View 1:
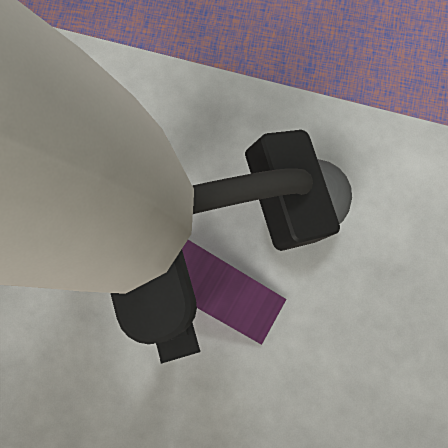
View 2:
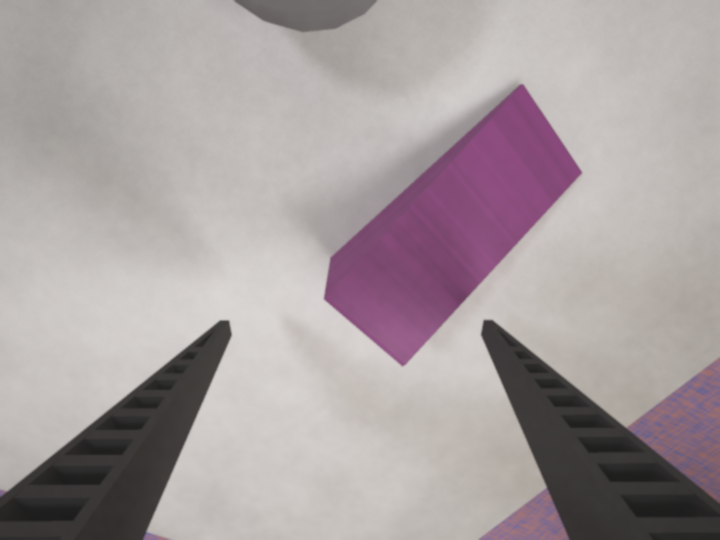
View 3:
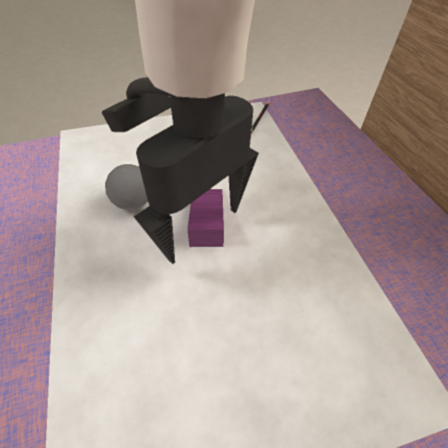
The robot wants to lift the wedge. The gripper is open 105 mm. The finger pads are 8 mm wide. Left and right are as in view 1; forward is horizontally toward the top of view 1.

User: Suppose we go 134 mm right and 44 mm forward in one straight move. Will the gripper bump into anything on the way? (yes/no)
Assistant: no
